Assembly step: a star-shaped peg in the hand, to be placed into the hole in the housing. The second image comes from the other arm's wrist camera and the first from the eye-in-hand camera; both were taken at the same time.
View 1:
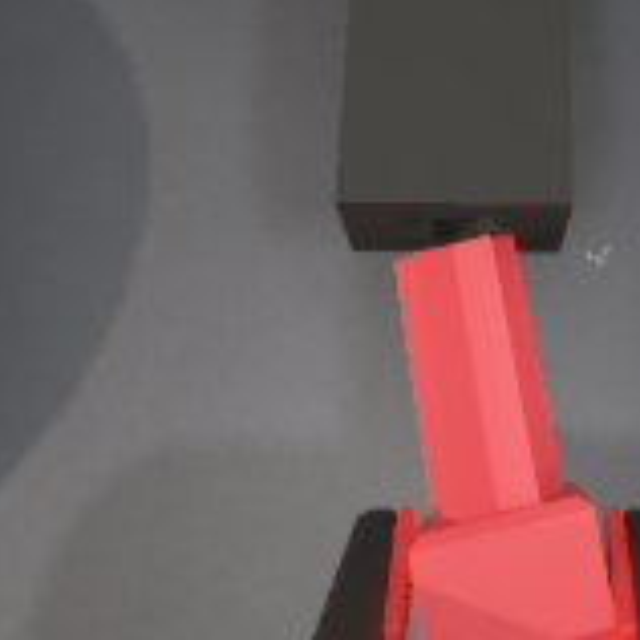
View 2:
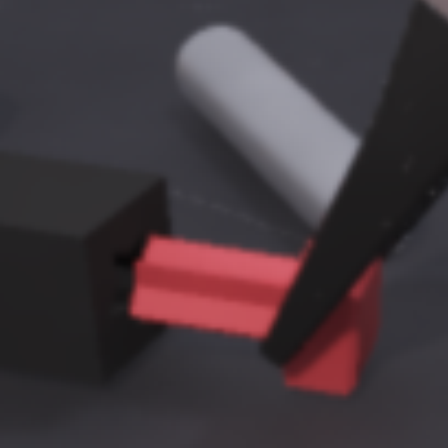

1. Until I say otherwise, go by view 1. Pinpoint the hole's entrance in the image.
(455, 229)
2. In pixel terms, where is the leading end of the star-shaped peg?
(453, 247)
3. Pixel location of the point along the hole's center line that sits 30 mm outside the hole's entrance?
(447, 598)
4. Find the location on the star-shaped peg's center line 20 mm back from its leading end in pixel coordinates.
(493, 479)
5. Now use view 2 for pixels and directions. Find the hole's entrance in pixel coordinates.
(134, 278)
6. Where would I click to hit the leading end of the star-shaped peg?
(144, 281)
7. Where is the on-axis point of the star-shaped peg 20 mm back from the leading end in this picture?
(281, 303)
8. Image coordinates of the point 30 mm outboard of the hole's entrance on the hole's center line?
(324, 309)
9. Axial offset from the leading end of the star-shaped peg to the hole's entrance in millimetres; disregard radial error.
2 mm
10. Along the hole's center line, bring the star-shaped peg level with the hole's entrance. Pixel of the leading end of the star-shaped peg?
(134, 280)
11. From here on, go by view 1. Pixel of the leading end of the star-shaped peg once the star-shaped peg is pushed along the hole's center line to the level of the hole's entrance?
(453, 229)
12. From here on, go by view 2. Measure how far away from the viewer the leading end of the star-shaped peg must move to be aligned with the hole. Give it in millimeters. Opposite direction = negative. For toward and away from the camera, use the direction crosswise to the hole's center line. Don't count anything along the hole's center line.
0
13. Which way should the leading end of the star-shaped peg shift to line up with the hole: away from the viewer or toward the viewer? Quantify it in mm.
0 mm
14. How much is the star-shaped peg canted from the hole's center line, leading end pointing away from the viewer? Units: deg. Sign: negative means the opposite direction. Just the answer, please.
-14
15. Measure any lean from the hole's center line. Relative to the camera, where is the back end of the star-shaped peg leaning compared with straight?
Away from the camera
